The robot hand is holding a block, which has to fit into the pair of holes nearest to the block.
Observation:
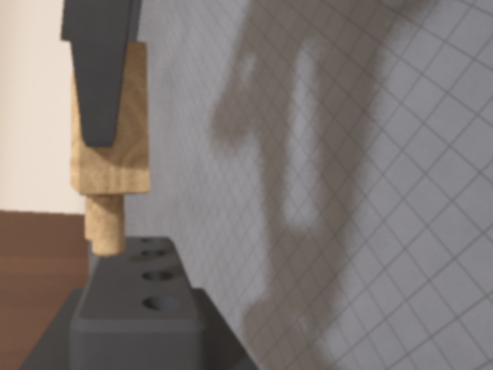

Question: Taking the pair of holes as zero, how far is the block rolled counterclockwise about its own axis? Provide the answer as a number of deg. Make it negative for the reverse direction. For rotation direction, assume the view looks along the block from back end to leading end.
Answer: 12
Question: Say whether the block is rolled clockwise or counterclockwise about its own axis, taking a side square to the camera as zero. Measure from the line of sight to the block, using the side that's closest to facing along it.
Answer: Counterclockwise
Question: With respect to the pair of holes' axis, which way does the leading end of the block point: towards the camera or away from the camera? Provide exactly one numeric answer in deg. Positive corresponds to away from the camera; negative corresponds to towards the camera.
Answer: -2
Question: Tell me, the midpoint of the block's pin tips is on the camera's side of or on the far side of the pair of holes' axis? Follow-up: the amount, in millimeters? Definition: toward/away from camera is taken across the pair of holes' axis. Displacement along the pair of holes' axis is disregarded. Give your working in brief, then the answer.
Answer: Leading end at [103, 245], pair of holes at [159, 287]
Gap along the axis ≈ 8.2 mm
Pushed straight in, it lands at [103, 280]
Its miss has a component of 7.3 px away from the camera
Scale that way ≈ 1.43 px/mm
Offset = 7.3 / 1.43 = 5.1 mm
=> Far side, 5.1 mm
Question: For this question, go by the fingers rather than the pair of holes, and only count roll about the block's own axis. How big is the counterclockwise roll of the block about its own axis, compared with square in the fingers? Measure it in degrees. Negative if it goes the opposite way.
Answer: 12
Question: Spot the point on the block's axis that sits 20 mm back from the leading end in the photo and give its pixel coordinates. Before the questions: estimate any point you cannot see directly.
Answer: [103, 160]
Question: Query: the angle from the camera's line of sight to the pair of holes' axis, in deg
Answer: 72°
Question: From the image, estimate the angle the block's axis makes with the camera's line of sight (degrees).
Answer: 79°
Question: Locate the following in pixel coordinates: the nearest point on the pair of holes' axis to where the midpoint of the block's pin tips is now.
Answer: [159, 250]
